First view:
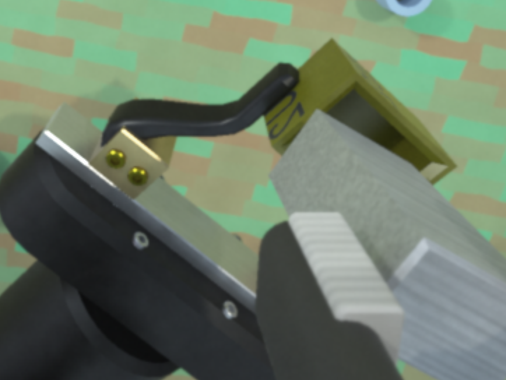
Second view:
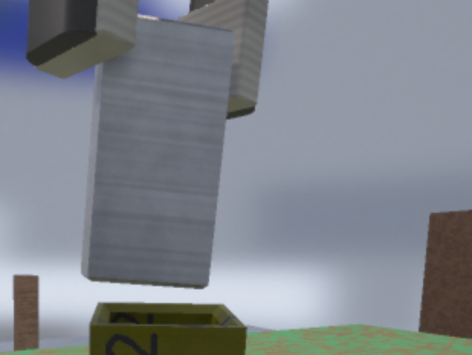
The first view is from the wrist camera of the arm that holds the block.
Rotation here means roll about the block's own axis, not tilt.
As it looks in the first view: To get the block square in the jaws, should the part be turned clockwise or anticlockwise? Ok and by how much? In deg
31° anticlockwise
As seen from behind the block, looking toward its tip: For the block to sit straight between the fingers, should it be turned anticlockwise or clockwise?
Anticlockwise
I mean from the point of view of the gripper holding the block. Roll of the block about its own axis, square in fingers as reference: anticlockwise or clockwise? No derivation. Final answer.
Clockwise
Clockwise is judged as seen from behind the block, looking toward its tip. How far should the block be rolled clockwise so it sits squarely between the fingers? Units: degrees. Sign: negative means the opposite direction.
-31
